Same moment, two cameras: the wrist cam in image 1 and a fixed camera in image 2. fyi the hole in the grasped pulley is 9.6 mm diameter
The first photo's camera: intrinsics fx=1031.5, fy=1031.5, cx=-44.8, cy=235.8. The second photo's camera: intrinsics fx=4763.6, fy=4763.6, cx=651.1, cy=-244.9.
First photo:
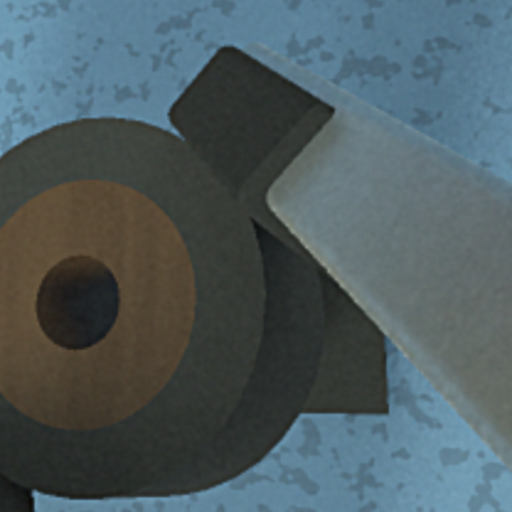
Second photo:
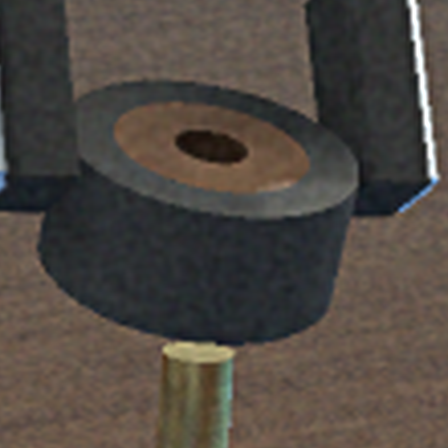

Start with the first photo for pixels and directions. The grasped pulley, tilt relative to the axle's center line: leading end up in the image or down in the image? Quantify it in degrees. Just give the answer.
7.0° down

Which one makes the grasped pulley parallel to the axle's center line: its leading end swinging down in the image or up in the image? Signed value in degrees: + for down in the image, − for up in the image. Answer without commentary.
-7.0

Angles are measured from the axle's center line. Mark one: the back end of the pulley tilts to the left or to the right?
left

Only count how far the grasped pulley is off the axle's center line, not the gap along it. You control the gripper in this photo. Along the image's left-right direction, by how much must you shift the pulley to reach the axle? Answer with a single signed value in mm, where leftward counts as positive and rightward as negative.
+1.9 mm

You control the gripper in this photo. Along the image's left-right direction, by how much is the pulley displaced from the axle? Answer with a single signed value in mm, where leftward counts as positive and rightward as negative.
-1.9 mm

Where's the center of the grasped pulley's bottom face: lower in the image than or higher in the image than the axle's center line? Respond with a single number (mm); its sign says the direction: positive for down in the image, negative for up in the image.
-1.9
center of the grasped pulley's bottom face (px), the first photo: (156, 323)
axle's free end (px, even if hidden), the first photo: (160, 338)
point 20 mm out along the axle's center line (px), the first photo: (116, 342)
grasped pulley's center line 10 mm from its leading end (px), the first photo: (115, 312)
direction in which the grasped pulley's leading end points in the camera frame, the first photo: [0.58, 0.18, 0.79]
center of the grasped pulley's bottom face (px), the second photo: (183, 275)
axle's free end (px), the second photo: (198, 351)
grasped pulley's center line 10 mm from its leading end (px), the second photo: (198, 206)
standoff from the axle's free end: 10.3 mm
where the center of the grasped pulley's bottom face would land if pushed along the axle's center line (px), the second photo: (178, 352)
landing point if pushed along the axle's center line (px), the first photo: (176, 323)

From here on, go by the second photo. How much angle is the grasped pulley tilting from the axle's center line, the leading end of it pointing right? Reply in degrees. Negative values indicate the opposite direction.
-7.3

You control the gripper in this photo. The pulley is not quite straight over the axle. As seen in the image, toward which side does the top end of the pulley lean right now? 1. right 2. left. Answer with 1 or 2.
1

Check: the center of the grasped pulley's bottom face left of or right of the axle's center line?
left
